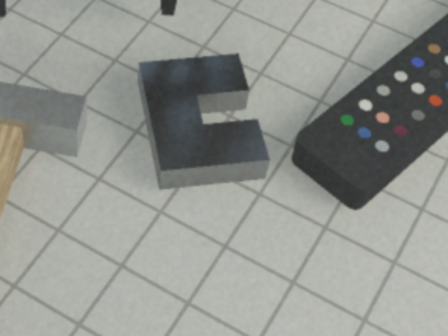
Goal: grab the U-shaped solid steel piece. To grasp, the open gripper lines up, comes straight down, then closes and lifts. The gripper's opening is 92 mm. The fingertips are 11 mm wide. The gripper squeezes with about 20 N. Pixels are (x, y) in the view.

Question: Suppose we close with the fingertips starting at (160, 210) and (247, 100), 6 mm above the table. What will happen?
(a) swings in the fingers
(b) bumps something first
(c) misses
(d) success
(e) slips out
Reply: b
